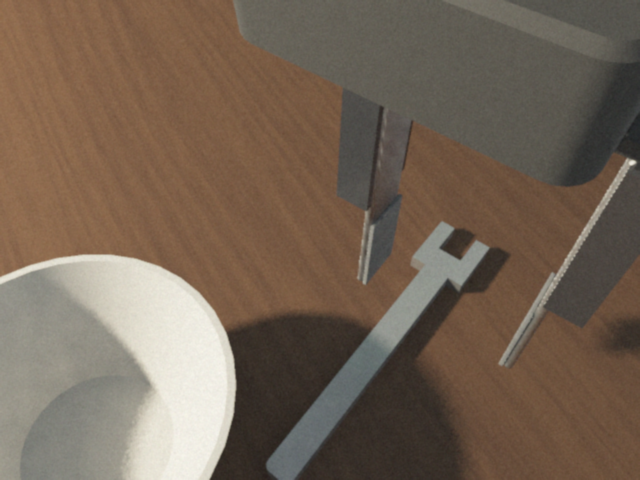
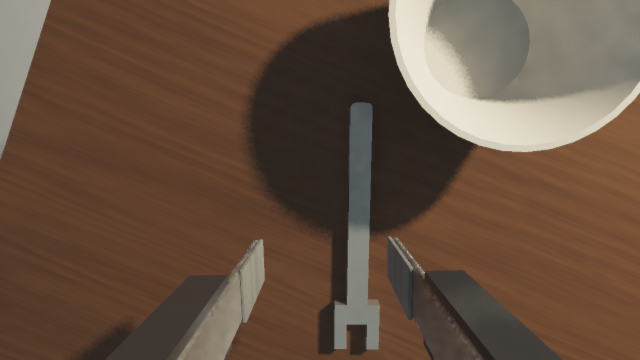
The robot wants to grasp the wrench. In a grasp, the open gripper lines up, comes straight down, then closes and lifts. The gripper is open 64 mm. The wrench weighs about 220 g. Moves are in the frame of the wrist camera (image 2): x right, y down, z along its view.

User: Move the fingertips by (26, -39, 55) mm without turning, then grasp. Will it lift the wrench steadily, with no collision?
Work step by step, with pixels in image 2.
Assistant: Open fingertips: (315, 183) and (408, 181)
Their height above the table: 15 mm
Way in: clear.
Between the pads: nothing. They close 6 mm short of it.
Answer: No
